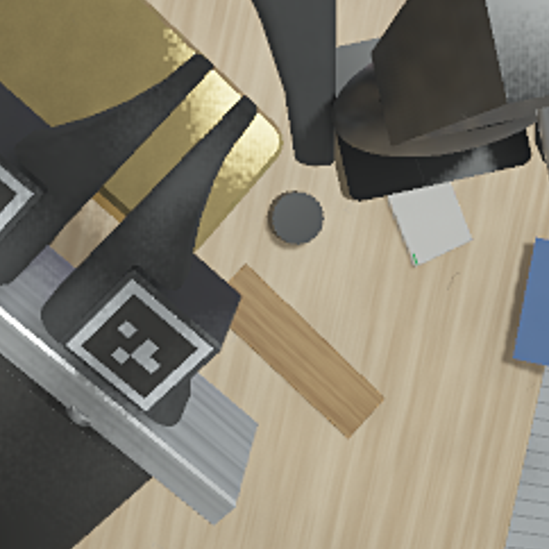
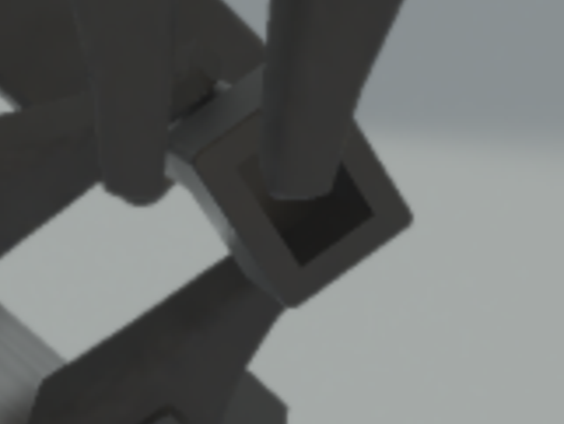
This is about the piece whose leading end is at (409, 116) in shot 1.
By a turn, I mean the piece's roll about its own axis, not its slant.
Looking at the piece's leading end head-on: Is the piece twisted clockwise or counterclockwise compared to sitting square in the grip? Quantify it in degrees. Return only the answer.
clockwise, 12 deg

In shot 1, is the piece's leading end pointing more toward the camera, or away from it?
away
